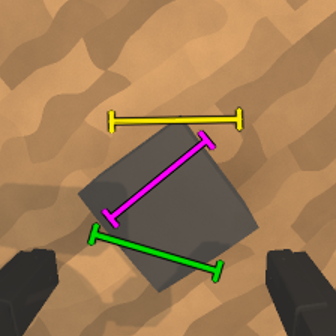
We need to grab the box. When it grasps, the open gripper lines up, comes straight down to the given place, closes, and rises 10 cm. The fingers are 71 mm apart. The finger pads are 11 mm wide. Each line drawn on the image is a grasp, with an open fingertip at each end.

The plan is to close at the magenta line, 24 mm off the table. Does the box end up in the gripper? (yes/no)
yes
